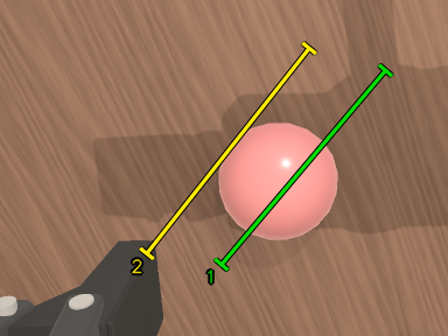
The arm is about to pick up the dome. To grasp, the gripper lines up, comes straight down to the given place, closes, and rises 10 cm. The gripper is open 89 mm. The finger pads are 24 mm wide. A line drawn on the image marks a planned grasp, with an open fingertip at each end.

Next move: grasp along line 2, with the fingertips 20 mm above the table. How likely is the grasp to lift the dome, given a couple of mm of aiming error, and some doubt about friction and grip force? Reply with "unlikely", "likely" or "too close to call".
unlikely
